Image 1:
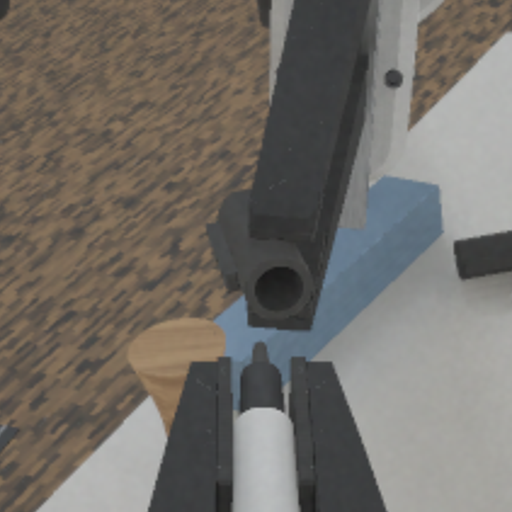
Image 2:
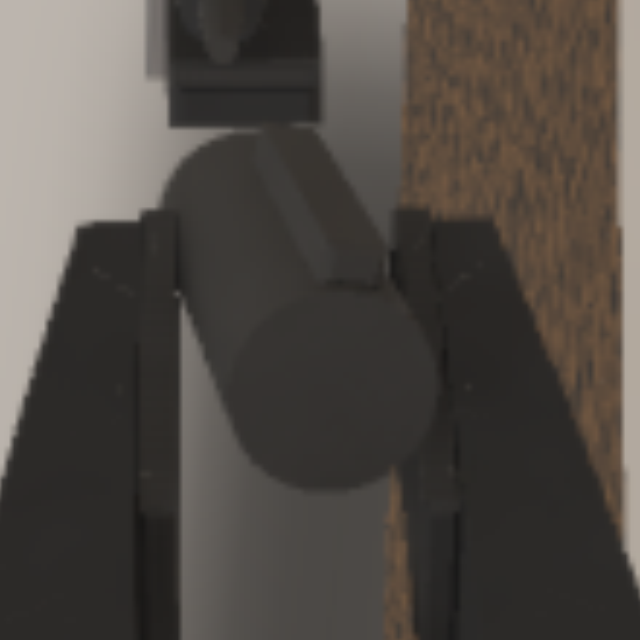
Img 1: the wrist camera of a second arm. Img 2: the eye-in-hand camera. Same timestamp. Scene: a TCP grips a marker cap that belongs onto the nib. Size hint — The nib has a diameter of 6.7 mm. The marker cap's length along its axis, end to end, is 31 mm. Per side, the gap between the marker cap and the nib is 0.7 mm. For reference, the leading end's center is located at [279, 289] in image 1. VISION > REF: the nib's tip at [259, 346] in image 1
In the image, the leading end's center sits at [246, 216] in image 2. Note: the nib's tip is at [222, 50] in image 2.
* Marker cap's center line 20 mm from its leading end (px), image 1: [257, 241]
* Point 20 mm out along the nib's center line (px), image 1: [257, 276]
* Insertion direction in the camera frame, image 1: [0.01, 0.56, -0.83]
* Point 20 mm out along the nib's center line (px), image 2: [225, 179]
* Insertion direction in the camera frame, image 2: [-0.01, -0.42, 0.91]
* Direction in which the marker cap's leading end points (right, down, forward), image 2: [-0.14, -0.27, 0.95]
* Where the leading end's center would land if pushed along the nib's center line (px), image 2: [242, 97]
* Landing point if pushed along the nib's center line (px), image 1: [283, 353]
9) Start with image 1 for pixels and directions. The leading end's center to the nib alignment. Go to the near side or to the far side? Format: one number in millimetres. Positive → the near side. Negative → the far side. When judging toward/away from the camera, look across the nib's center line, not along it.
+1.5
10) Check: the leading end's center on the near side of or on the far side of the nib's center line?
Far side
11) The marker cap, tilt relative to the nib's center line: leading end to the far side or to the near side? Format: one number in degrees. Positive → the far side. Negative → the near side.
-7
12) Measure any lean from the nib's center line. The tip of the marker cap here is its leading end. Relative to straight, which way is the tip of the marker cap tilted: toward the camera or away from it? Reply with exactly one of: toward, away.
toward
